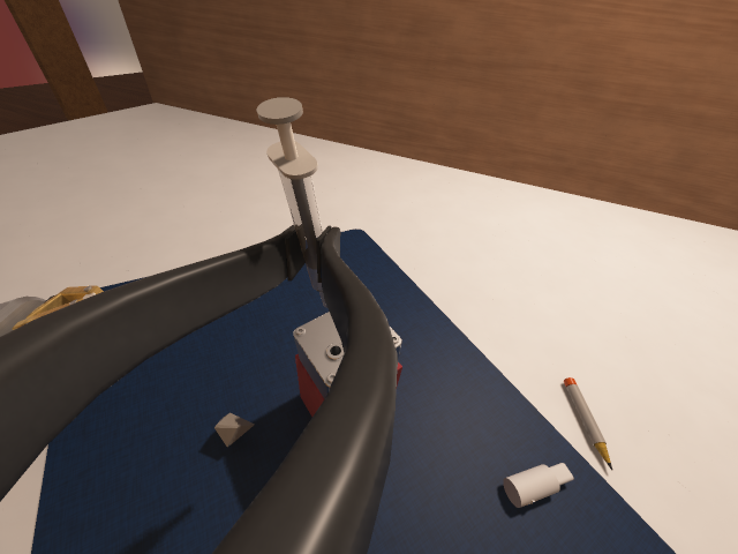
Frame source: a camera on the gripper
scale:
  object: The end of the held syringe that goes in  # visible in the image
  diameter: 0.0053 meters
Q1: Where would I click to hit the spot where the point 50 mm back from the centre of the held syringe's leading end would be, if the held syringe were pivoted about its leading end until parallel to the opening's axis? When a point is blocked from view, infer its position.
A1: (319, 231)
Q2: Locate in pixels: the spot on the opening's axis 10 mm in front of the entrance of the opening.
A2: (334, 342)
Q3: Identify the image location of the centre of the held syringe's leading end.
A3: (327, 304)
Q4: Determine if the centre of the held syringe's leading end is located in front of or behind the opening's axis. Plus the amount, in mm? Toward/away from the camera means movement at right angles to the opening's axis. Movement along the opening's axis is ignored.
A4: behind, 1 mm
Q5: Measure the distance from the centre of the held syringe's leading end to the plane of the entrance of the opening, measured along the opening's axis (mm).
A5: 47 mm
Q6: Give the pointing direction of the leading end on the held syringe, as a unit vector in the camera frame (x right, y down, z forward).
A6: [0.00, 0.58, 0.82]
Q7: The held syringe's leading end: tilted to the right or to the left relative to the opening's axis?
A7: right
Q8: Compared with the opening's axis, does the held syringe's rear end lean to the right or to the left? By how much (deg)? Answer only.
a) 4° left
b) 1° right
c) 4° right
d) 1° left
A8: a
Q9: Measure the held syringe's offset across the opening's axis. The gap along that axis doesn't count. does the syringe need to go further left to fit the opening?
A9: no
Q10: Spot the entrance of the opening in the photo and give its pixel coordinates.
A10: (335, 350)
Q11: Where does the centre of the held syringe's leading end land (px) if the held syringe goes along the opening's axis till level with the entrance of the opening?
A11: (332, 349)
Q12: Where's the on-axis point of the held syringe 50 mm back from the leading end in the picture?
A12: (312, 244)
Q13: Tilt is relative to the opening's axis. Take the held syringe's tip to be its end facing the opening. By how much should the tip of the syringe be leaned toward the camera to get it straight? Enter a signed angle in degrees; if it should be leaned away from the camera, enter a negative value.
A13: 10°
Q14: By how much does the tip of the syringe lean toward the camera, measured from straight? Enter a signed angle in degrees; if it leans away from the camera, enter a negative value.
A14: -10°
